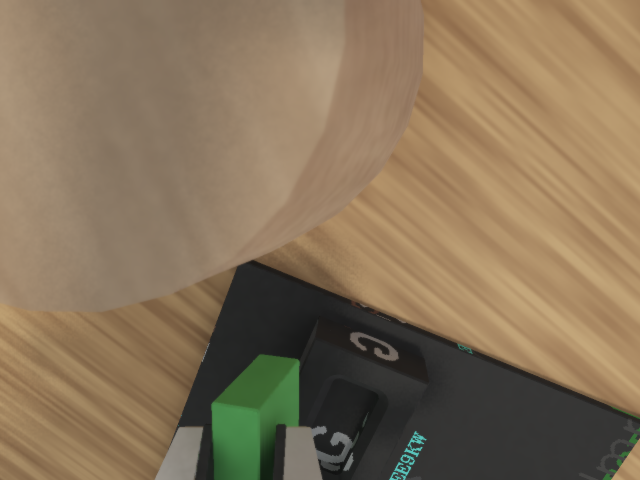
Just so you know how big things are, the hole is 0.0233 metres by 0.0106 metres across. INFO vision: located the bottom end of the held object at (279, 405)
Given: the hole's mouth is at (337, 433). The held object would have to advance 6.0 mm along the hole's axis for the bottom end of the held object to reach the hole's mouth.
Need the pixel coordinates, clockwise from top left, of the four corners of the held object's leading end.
(259, 353), (299, 358), (298, 455), (259, 448)
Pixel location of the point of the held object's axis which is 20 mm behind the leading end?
(238, 460)
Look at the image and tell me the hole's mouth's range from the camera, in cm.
12.7 cm
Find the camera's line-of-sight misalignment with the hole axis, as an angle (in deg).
35°
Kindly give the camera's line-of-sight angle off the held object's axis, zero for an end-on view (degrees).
34°
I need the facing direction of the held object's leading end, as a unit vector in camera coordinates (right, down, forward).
[0.27, -0.19, 0.94]
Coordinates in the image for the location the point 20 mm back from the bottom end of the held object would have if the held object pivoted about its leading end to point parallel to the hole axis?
(260, 471)
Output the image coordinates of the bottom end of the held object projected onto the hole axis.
(335, 451)
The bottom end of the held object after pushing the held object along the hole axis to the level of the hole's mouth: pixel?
(283, 389)
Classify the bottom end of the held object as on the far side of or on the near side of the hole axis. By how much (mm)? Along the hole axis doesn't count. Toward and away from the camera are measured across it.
near side, 8.3 mm
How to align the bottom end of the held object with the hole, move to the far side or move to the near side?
far side
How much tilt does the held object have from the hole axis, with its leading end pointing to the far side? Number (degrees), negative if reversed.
+3
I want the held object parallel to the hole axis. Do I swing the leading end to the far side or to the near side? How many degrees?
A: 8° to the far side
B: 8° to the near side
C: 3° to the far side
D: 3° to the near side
D
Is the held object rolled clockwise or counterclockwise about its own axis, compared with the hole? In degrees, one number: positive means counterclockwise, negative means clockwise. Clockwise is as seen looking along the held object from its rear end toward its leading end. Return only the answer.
+22
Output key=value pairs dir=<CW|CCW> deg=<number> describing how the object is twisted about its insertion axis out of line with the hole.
dir=CCW deg=22
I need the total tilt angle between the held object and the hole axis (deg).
12°
